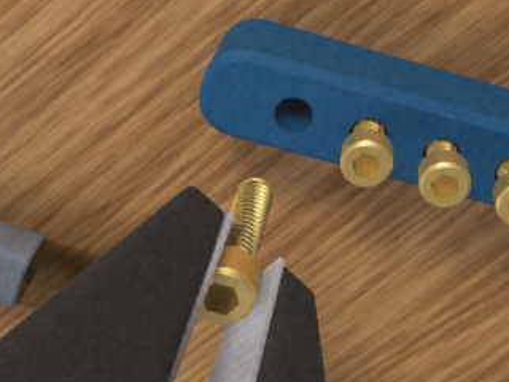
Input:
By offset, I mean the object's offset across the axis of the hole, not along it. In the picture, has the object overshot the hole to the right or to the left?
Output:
It has overshot to the left.

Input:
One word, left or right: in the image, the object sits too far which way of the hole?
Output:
left

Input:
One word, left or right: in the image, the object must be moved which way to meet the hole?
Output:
right

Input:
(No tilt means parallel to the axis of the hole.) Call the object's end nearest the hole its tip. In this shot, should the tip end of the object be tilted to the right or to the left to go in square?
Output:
It should be tilted to the left.

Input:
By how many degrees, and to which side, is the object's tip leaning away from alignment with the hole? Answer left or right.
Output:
2 degrees, right

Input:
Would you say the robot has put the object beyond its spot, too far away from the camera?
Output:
Yes
